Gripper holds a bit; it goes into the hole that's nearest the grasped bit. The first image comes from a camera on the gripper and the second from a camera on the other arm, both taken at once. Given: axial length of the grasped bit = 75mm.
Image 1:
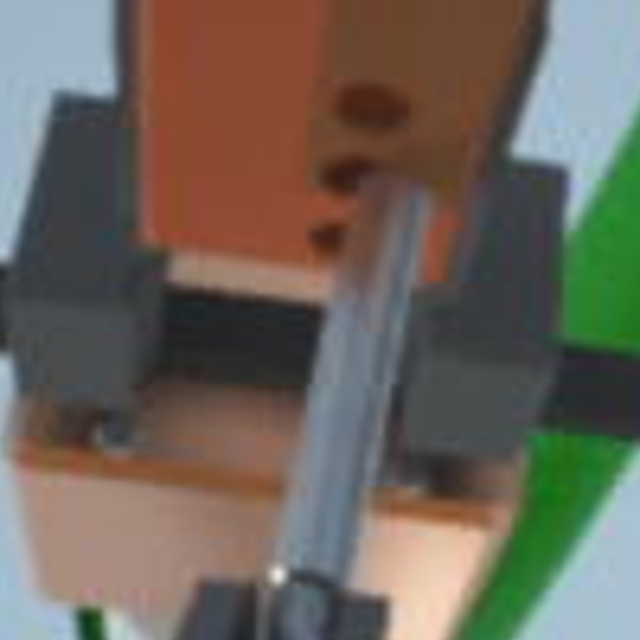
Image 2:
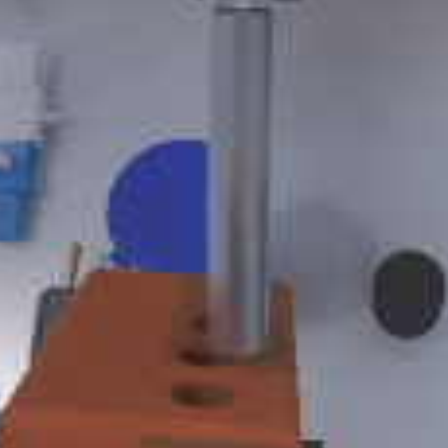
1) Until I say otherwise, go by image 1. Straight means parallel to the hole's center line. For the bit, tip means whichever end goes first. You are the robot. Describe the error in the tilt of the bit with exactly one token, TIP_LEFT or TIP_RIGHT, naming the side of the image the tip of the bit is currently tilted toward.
TIP_RIGHT

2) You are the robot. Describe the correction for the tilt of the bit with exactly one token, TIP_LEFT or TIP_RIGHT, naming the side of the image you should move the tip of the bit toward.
TIP_LEFT

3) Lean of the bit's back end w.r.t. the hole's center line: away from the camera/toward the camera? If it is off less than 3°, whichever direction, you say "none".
none
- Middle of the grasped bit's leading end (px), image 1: (394, 186)
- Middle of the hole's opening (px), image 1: (357, 179)
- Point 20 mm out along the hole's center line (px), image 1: (326, 406)
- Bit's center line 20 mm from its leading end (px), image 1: (345, 415)
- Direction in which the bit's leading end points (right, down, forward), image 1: [0.15, -0.95, 0.28]
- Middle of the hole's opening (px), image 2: (208, 355)
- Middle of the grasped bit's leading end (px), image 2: (238, 350)
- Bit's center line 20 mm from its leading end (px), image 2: (239, 152)
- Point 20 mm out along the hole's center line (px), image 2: (223, 157)
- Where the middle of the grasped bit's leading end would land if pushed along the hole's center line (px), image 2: (237, 355)
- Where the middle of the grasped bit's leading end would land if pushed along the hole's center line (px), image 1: (394, 180)
